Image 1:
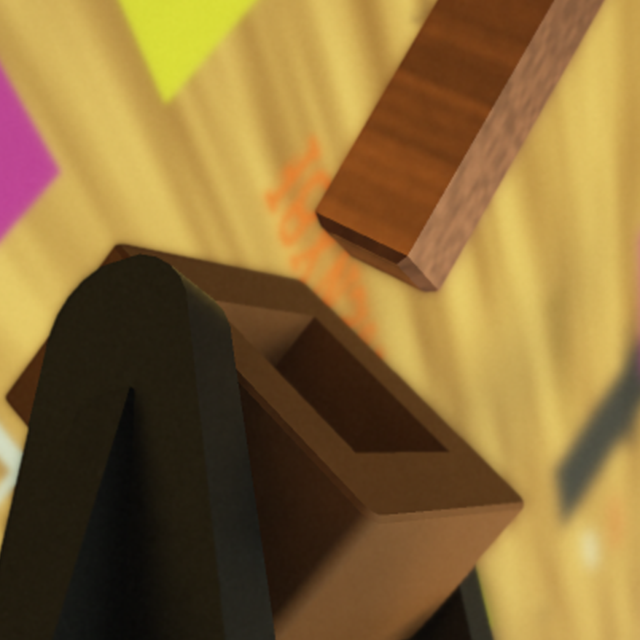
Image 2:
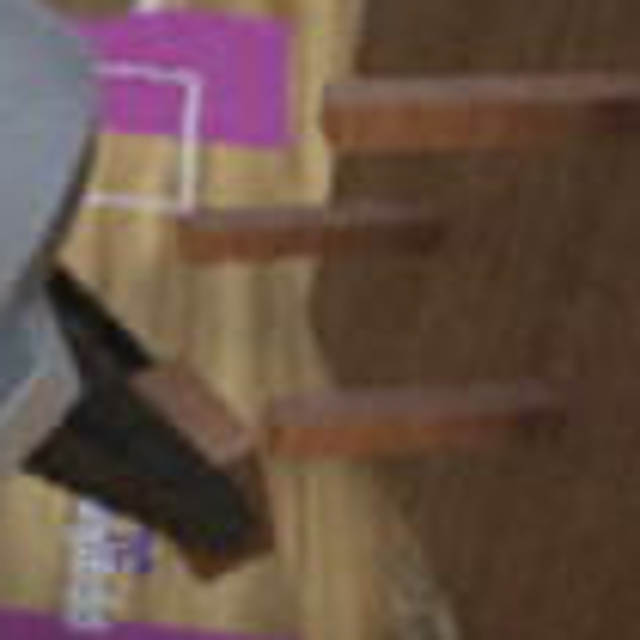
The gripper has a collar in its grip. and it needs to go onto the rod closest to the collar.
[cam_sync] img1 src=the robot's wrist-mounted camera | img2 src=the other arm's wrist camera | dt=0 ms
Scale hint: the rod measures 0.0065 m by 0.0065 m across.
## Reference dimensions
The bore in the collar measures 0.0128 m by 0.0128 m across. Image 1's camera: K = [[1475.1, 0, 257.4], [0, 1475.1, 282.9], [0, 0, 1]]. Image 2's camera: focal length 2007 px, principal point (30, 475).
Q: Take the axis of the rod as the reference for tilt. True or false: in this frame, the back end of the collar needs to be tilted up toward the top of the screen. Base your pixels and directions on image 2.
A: True

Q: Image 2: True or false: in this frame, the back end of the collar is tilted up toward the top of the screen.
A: False

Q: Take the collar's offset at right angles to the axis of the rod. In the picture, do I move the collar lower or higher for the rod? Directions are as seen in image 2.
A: Move it higher in the picture.

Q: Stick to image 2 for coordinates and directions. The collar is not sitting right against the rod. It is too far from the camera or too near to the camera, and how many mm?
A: Too near to the camera, by 3 mm.

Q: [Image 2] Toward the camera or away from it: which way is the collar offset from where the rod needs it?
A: Toward

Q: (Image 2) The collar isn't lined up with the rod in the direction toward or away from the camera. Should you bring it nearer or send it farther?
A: Farther
